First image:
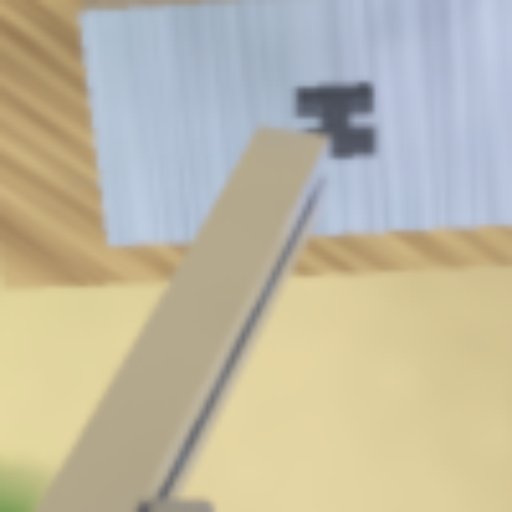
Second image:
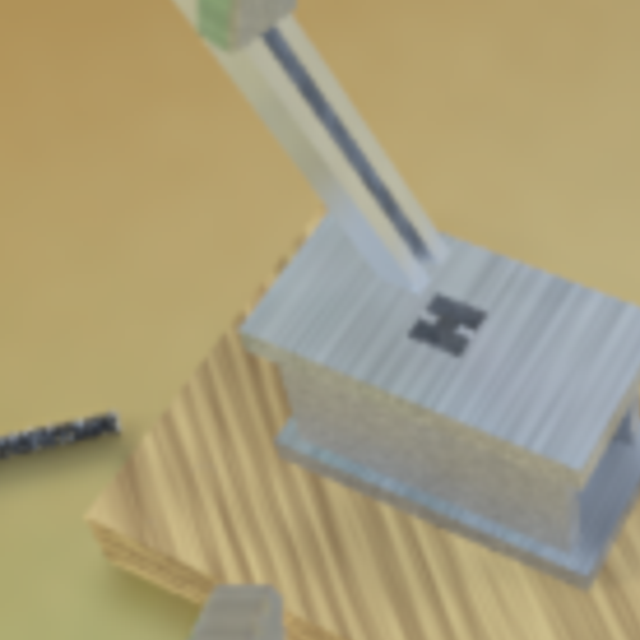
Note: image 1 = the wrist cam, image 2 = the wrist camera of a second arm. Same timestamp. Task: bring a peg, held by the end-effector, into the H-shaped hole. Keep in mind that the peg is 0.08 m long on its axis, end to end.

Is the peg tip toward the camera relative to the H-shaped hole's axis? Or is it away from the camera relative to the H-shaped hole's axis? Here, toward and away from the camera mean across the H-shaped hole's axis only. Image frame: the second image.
away
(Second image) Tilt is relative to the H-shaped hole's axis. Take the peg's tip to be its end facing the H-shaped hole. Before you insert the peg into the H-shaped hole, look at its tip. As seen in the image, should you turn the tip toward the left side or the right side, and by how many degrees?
The left side, 17 degrees
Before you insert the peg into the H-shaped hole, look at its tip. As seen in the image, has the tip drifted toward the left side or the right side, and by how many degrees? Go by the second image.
The right side, 17 degrees
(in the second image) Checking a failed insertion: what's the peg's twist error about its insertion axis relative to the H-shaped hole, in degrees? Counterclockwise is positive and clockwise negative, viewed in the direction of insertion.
-7°
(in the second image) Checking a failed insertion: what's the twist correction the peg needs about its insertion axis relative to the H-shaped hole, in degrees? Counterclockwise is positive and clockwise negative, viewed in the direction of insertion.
7°
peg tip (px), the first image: (293, 161)
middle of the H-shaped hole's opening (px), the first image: (335, 121)
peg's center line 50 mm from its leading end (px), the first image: (121, 483)
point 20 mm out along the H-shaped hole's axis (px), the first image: (331, 196)
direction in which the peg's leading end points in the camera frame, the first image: [0.39, -0.50, 0.77]
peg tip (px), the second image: (415, 264)
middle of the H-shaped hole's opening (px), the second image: (447, 324)
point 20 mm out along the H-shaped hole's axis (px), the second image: (433, 235)
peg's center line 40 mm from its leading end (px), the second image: (281, 75)
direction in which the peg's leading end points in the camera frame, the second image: [0.32, 0.58, 0.74]
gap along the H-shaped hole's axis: 11.2 mm
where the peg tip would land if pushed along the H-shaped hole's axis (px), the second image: (423, 313)
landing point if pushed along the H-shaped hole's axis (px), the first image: (297, 121)
